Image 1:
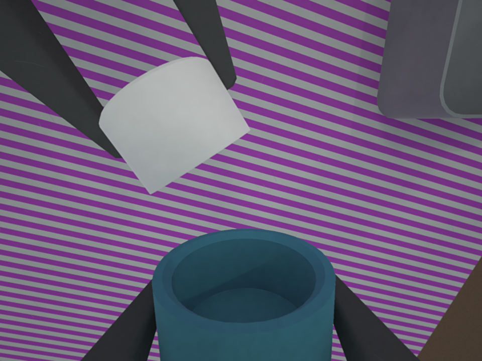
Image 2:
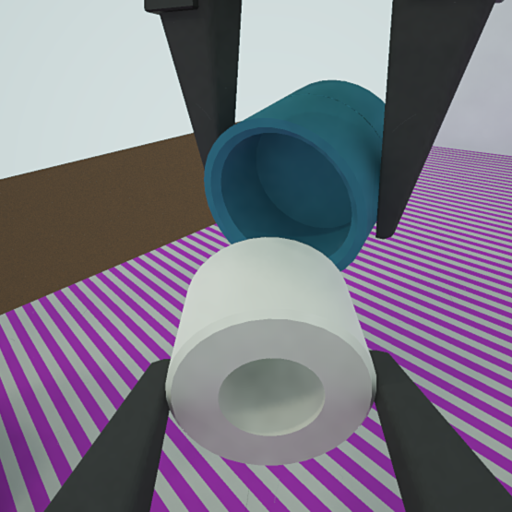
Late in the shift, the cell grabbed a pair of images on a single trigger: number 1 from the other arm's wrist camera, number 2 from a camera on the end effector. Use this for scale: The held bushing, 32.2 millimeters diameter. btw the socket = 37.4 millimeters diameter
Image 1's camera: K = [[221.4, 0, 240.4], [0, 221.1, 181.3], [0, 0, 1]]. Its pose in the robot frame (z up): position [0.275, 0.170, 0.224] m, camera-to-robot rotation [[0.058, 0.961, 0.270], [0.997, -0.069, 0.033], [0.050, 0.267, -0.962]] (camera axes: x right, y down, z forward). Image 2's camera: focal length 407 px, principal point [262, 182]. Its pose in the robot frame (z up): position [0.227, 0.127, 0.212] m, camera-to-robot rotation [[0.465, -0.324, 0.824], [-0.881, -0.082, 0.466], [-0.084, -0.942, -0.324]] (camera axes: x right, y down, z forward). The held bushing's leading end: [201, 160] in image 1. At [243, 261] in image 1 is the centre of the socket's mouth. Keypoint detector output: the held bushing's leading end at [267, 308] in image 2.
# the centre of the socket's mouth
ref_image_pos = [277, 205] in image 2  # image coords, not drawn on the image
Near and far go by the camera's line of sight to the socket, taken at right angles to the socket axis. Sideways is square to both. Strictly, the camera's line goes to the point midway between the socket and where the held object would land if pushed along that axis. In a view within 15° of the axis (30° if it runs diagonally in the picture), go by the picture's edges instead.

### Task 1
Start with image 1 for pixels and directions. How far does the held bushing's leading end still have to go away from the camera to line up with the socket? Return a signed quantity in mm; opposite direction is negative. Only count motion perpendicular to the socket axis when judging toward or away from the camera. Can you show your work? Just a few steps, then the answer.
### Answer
Image 1: leading end at [201, 160], socket at [243, 261]
Image 2: leading end at [267, 308], socket at [277, 205]
Let g be the gap along the axis, d the offset away from image 1's camera, and s the offset to the right in image 1
s ≈ -10.2 mm
In image 1 it looks 26.8 mm out along the axis: 0.87 g + 0.5 d + 0.05 s = 26.8
In image 2 it looks 13.0 mm across the axis (down is positive): 0.74 d - 0.67 s = 13.0
Solving: g = 26.6 mm, d = 8.3 mm
Answer: -8.3
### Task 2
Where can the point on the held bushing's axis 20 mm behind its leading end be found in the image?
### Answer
[158, 96]
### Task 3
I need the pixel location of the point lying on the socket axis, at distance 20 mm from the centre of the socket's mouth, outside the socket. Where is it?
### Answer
[241, 188]
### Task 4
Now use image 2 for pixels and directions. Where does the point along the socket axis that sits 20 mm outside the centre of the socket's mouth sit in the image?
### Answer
[235, 247]
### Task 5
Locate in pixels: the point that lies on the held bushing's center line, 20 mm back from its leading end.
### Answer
[271, 396]
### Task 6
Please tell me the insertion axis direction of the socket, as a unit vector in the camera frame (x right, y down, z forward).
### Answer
[0.49, -0.41, 0.77]
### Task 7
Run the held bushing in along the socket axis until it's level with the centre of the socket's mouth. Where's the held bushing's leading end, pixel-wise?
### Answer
[319, 238]
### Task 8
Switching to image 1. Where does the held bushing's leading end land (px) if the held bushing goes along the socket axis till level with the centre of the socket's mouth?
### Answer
[206, 249]
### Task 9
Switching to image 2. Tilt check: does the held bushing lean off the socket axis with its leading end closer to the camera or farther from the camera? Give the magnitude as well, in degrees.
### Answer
farther, 22 degrees
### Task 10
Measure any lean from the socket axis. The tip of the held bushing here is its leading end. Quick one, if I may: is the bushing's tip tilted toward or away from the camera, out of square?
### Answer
Away
